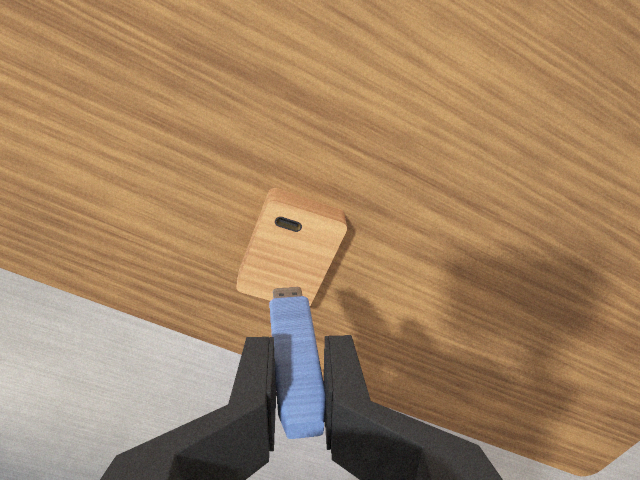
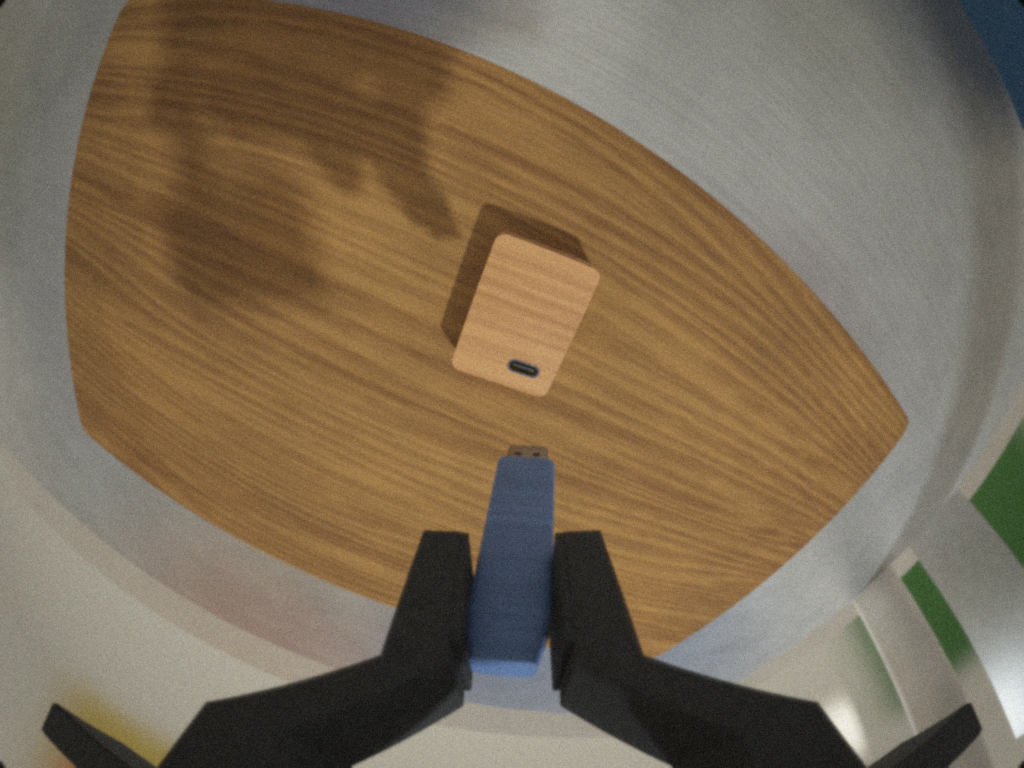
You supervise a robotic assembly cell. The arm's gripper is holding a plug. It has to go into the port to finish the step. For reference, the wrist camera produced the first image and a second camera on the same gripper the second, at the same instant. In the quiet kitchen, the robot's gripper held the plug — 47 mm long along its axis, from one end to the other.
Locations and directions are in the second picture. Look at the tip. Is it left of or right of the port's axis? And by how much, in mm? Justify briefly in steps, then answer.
Tip at (528, 449), port at (523, 368)
Gap along the axis ≈ 38.4 mm
Pushed straight in, it lands at (523, 369)
Its miss has a component of 0.3 px left
Scale that way ≈ 3.45 px/mm
Offset = 0.3 / 3.45 = 0.1 mm
=> 0.1 mm left
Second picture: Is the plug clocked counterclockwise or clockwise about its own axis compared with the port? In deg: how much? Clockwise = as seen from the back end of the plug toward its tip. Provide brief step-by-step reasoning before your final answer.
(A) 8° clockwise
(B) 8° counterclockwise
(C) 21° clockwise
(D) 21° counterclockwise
Across its tip, its midline runs from (508, 448) to (548, 450)
Matched to the port, that would run from (509, 442) to (546, 456)
So it's rolled about 21° counterclockwise
=> D
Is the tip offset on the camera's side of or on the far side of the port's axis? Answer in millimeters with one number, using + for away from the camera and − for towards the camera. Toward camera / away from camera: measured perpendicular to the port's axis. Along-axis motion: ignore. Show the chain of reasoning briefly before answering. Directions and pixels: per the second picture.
The second picture: tip at (528, 449), port at (523, 368)
The first picture: tip at (287, 290), port at (288, 224)
Let g be the gap along the axis, d the offset away from the second picture's camera, and s the offset to the right in the second picture
s ≈ -0.1 mm
In the second picture it looks 16.7 mm out along the axis: 0.43 g + 0.9 d = 16.7
In the first picture it looks 18.9 mm out along the axis: 0.49 g - 0.86 d + 0.09 s = 18.9
Solving: g = 38.7 mm, d = 0.1 mm
=> +0.1
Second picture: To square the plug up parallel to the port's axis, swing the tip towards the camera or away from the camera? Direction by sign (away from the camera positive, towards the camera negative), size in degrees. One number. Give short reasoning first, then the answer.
Tip at (528, 449)
30 mm back along its center line: (515, 565)
If it were straight, that would be at (534, 569)
The difference has a component of 4.4 px towards the camera
At about 3.82 px/mm, that's 4.4 / 3.82 = 1.2 mm
Its back end leans asin(1.2 / 30) = 2° that way, so its tip points away from the camera
=> -2
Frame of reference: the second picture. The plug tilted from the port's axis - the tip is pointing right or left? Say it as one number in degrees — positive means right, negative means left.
+5
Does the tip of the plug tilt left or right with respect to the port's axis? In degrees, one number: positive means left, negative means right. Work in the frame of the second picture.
-5
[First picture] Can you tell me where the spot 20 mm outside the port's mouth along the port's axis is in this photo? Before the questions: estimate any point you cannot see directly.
(287, 255)
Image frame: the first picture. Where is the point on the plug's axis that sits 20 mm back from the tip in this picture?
(293, 339)
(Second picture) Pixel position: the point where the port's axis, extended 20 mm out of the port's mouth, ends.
(525, 403)
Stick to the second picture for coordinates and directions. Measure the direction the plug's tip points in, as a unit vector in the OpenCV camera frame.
[0.09, -0.43, 0.90]
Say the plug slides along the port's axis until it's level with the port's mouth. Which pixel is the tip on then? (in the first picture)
(288, 224)
